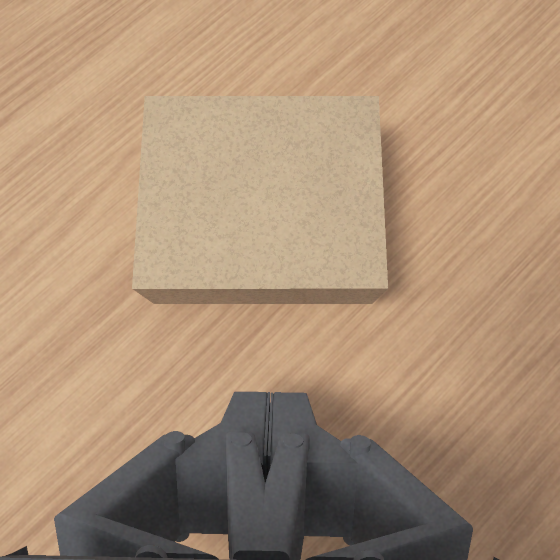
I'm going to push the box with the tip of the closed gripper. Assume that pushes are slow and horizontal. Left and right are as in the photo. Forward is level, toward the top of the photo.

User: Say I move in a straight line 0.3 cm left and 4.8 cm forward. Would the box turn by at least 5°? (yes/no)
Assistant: no
